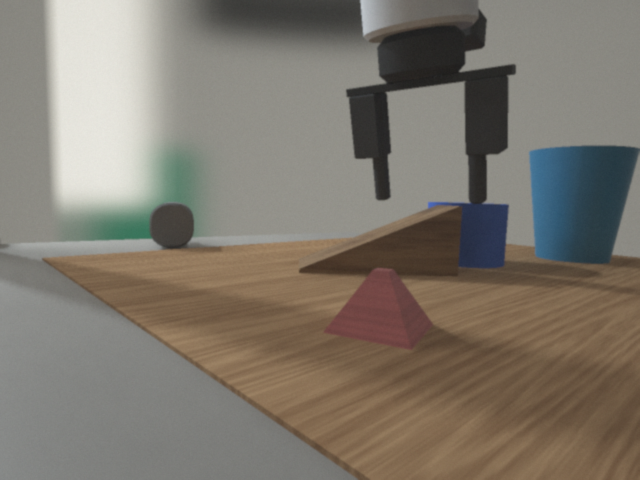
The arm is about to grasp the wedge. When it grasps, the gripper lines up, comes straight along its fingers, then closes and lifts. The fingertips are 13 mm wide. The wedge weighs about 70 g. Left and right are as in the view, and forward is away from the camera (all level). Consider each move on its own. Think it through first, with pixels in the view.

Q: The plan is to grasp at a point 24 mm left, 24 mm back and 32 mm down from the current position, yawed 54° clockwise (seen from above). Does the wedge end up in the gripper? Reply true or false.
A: Open fingertips: (407, 251) and (391, 240)
Their height above the table: 18 mm
Way in: clear.
The fingers overlap it by 14 mm from their tips.
Width at the pads: 42 mm
Once gripped, the pads press on it head-on.
Weight: about 70 g
Center of mass: (395, 247)
The pads can hold that.
Answer: true

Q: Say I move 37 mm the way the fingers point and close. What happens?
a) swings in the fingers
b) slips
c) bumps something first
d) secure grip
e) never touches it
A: Open fingertips: (393, 243) and (470, 251)
Their height above the table: 14 mm
Way in: clear.
The fingers overlap it by 35 mm from their tips.
They meet a corner or a slope.
That's too steep for friction to hold.
Answer: b

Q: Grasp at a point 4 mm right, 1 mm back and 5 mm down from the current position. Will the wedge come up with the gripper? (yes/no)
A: Open fingertips: (394, 205) and (475, 208)
Their height above the table: 45 mm
Way in: clear.
The fingers overlap it by 3 mm from their tips.
They meet a corner or a slope.
That's too steep for friction to hold.
Answer: no

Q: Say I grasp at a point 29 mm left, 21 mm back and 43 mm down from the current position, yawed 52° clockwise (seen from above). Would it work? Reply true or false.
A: Open fingertips: (381, 254) and (399, 268)
Their height above the table: 7 mm
Way in: clear.
The fingers overlap it by 23 mm from their tips.
Width at the pads: 43 mm
Once gripped, the pads press on it head-on.
Weight: about 70 g
Center of mass: (395, 247)
The pads can hold that.
Answer: true
